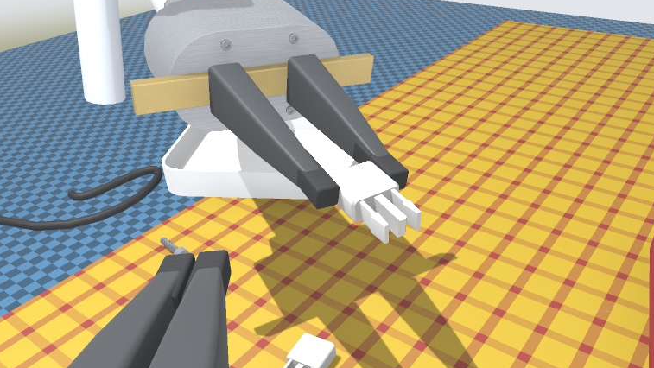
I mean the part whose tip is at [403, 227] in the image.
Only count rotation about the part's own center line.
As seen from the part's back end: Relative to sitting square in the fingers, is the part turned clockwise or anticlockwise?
clockwise

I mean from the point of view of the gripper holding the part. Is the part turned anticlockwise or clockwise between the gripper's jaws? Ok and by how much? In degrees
clockwise, 7°
